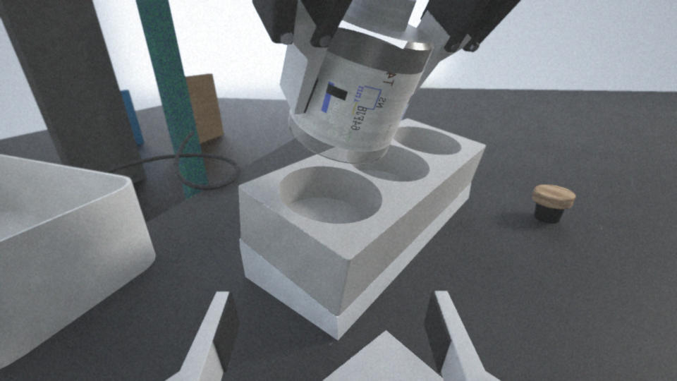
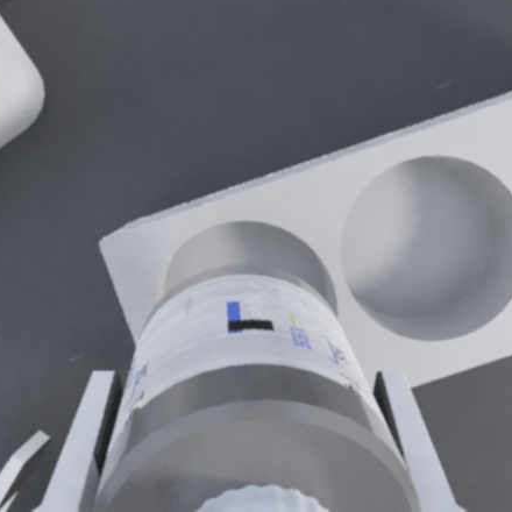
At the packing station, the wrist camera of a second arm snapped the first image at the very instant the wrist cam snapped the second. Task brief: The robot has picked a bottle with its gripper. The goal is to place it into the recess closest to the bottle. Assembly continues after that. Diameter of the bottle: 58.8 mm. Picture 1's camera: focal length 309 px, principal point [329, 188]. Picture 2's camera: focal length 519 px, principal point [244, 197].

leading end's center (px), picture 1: [338, 134]
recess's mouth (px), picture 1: [330, 190]
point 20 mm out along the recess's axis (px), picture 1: [334, 163]
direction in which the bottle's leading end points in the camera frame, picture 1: [-0.26, 0.75, 0.62]
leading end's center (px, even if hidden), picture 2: [241, 357]
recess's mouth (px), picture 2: [244, 312]
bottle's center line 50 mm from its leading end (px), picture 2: [253, 501]
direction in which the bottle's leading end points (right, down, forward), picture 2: [-0.05, -0.26, 0.96]
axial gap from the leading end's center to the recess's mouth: 39 mm
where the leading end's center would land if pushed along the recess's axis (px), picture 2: [242, 315]
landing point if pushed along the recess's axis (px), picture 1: [330, 192]
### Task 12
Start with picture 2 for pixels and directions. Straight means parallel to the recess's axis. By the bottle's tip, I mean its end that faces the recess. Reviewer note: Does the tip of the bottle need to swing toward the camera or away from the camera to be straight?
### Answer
The tip needs to swing 11° away from the camera.
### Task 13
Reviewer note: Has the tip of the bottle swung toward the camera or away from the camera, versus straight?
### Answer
The tip has swung 11° toward the camera.
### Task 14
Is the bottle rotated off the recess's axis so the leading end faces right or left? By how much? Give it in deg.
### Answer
left, 4°
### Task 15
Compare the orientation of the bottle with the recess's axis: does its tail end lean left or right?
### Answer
right
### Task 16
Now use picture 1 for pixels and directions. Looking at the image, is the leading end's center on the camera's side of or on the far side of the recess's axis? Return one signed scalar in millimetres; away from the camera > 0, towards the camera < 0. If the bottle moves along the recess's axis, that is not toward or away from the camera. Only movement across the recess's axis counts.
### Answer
-1
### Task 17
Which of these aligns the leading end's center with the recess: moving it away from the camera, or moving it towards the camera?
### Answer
away
